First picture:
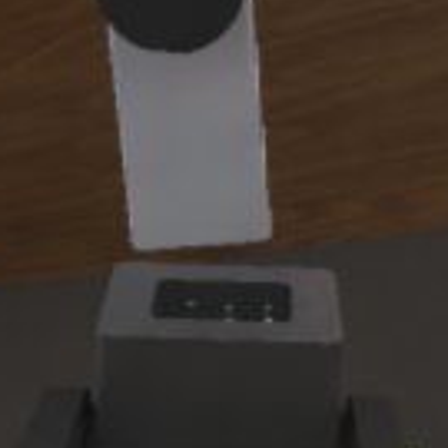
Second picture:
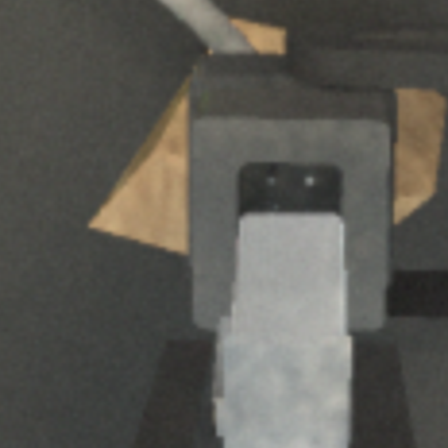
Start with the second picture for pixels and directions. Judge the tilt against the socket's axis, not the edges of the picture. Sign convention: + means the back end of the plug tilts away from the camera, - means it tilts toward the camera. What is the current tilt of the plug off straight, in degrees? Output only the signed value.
+7
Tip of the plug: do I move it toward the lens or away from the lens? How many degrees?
Away from the lens, 7°
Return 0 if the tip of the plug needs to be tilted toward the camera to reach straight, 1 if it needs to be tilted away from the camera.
1
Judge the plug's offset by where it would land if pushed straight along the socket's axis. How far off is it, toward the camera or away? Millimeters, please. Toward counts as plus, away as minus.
-2 mm
